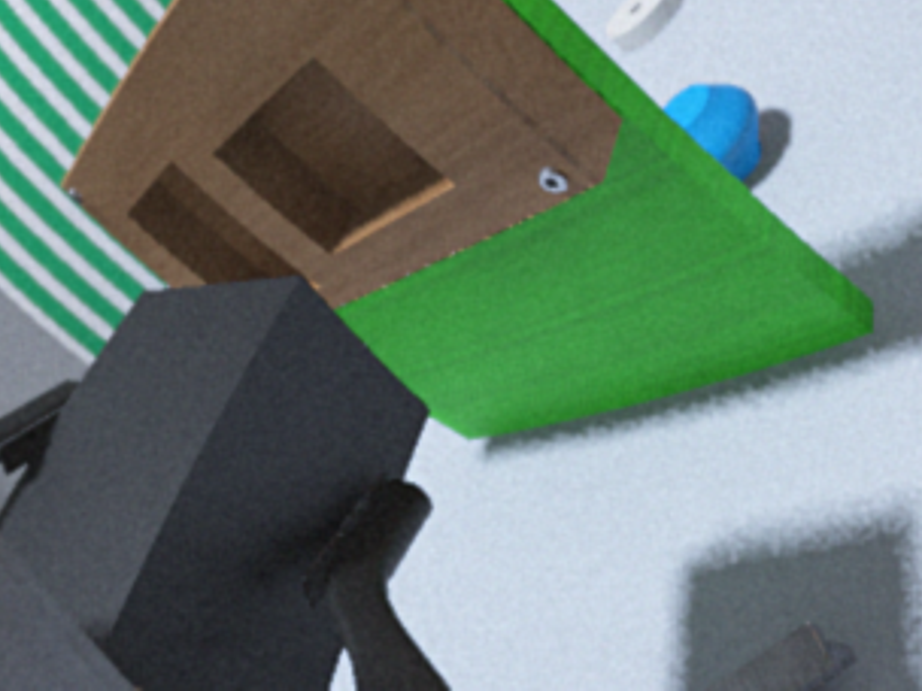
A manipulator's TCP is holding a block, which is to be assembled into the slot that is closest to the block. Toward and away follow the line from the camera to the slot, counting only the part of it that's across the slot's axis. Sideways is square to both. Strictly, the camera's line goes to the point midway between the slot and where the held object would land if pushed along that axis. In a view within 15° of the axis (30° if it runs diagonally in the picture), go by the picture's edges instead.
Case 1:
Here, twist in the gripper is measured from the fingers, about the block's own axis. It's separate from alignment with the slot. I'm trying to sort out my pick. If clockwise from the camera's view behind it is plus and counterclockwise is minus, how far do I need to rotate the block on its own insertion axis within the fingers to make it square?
23°

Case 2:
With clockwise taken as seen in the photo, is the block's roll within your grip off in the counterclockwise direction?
Yes

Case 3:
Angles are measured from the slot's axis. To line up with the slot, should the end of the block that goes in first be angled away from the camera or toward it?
toward

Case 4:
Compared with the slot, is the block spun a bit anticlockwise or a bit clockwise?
clockwise

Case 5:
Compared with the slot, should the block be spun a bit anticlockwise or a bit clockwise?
anticlockwise

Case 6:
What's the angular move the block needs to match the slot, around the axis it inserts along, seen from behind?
16 degrees counterclockwise

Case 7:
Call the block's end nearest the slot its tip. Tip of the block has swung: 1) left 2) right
2

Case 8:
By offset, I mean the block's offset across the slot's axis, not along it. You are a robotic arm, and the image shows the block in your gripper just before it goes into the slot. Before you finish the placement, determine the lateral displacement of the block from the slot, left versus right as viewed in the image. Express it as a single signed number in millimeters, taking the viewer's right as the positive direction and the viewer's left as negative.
+7.6 mm

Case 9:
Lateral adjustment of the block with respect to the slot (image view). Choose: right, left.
Left

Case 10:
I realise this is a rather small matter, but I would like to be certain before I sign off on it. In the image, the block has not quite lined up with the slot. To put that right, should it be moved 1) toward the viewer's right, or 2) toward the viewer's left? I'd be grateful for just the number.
2
